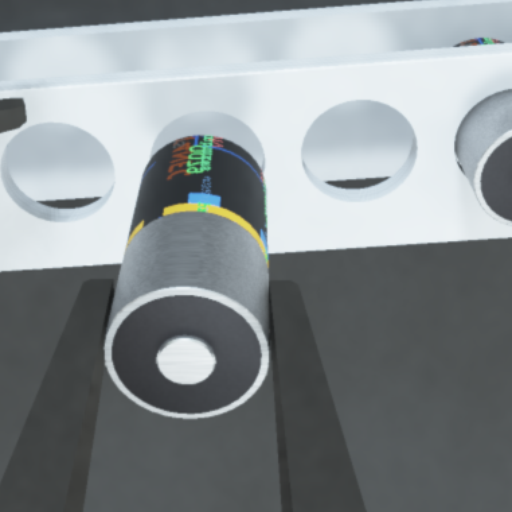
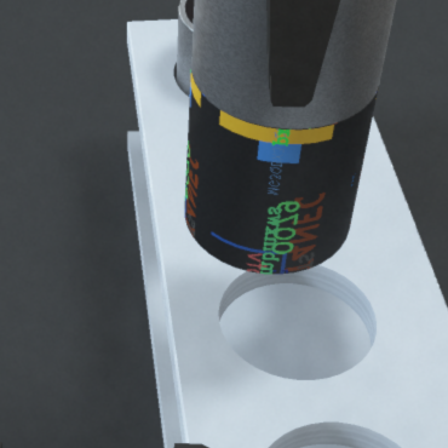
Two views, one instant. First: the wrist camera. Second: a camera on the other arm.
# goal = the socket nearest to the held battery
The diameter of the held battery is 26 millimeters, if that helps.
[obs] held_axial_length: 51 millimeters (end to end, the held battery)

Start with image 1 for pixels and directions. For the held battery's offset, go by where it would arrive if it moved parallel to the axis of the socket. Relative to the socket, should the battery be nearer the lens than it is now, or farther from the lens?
Farther
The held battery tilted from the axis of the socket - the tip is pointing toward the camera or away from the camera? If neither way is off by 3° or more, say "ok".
ok
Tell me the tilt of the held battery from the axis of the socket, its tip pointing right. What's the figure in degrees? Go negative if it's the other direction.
+1.2
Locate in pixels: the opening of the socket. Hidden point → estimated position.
(207, 163)
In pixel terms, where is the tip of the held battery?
(203, 190)
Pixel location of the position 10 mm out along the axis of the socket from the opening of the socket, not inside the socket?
(206, 184)
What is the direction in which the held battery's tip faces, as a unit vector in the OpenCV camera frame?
[0.03, -0.42, 0.91]
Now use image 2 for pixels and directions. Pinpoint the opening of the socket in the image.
(297, 317)
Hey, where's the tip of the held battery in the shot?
(266, 214)
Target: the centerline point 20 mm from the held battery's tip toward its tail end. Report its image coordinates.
(279, 116)
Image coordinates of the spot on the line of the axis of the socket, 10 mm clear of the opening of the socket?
(303, 278)
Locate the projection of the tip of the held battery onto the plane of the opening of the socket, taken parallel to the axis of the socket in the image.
(254, 317)
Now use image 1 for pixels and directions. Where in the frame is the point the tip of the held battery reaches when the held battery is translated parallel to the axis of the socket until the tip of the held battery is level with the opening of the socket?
(206, 135)
